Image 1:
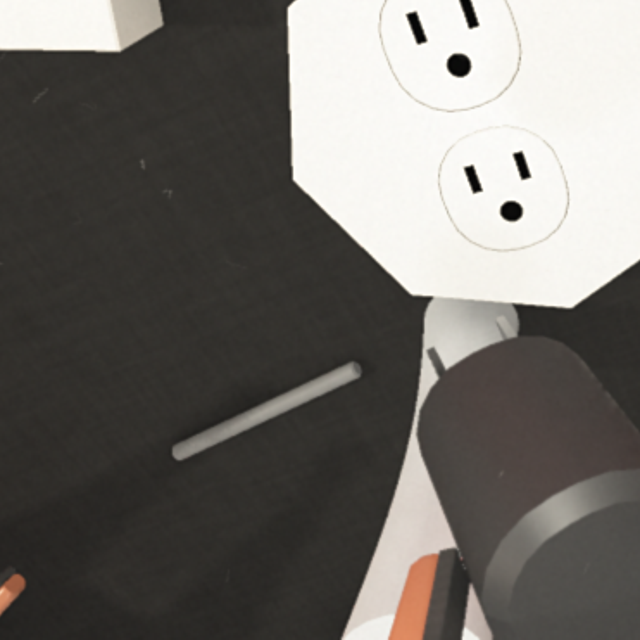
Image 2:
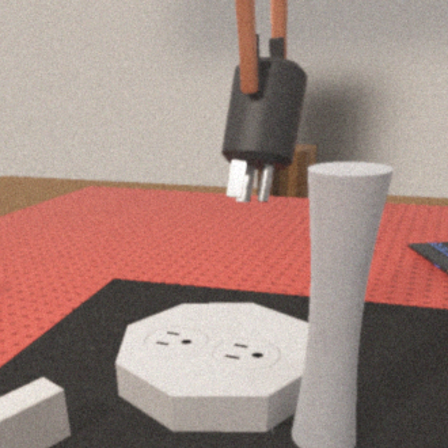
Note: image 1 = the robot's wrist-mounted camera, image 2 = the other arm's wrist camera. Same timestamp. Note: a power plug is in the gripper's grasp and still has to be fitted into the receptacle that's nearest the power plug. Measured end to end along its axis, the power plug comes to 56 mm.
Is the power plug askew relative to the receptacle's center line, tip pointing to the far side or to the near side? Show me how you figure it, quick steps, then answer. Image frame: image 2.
If it were straight, the power plug would be seen about 78° from end-on
It's seen about 97° from end-on
Its tail end leans 97 - 78 = 19° to the far side, so its tip points to the near side
Final answer: Near side
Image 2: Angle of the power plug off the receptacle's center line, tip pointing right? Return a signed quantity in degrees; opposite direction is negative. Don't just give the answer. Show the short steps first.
Tip at (249, 200)
50 mm back along its center line: (269, 82)
If it were straight, that would be at (252, 75)
The difference has a component of 18.4 px right
At about 2.45 px/mm, that's 18.4 / 2.45 = 7.5 mm
Its tail end leans asin(7.5 / 50) = 9° that way, so its tip points left
Final answer: -9
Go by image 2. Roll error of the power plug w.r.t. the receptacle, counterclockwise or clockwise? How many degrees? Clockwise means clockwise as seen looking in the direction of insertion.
Clockwise, 1°
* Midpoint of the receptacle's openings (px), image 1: (504, 190)
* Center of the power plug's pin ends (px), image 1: (479, 369)
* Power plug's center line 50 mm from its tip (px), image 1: (589, 560)
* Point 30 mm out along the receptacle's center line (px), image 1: (496, 245)
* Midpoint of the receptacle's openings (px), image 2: (246, 353)
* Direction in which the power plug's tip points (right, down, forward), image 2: [-0.15, 0.98, 0.13]
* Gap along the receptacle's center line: 76.4 mm
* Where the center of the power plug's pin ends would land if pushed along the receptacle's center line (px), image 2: (246, 353)
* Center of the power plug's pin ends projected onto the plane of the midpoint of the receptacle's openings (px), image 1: (504, 191)
